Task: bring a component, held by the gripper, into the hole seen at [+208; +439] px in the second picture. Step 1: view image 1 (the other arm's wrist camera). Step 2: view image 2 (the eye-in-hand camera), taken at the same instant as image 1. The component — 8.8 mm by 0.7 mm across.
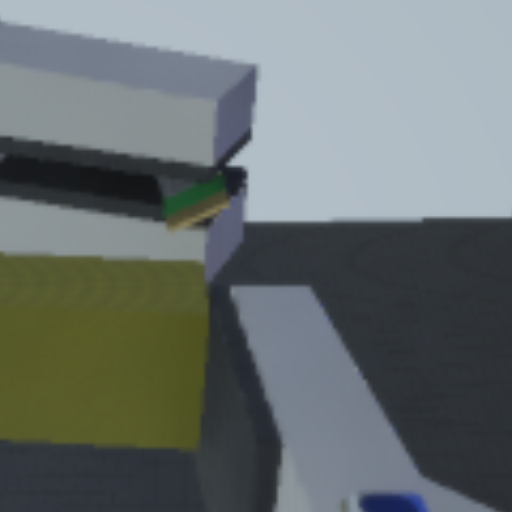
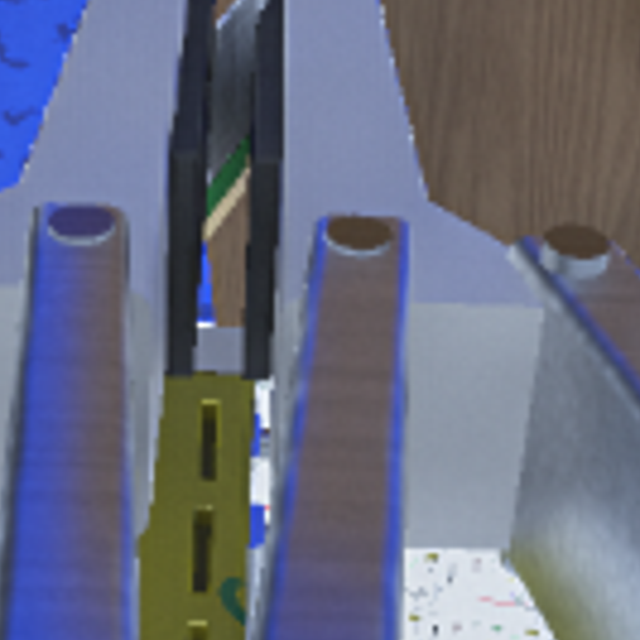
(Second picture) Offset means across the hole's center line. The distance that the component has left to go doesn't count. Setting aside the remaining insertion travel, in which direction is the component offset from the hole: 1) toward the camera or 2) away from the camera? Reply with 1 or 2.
2

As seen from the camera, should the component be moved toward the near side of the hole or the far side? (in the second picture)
near

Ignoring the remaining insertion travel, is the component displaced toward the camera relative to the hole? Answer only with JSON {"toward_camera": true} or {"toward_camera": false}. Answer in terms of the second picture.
{"toward_camera": false}

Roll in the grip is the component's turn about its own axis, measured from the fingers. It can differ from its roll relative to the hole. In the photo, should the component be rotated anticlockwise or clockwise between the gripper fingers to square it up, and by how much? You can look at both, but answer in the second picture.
It should be rotated 28° anticlockwise between the fingers.

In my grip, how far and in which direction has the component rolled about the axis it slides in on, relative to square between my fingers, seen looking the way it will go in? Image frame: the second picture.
28° clockwise

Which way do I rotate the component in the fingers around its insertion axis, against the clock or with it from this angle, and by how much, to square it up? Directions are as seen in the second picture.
Against the clock, 28°

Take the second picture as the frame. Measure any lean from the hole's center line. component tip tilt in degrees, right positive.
-2

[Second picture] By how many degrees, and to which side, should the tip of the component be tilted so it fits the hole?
2° to the right

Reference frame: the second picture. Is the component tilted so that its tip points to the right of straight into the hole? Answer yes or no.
no

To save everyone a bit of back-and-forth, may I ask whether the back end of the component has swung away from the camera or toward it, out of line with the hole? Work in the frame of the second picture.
Toward

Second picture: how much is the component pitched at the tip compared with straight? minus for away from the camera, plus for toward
-3°

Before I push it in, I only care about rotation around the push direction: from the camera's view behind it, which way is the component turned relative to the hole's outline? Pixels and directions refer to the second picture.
Clockwise

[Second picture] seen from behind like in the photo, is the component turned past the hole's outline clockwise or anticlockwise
clockwise
